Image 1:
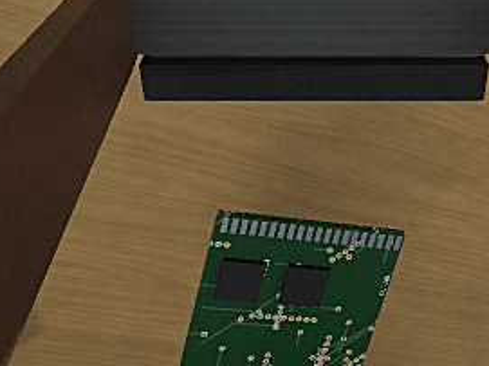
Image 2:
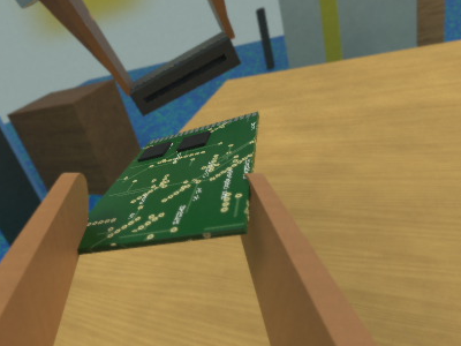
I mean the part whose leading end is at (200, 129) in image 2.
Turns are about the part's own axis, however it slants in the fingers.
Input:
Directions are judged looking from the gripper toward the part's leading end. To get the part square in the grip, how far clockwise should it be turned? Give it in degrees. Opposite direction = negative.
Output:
22
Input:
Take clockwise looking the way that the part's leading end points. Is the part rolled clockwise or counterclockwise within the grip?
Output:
counterclockwise
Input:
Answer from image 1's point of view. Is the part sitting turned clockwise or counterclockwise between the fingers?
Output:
clockwise
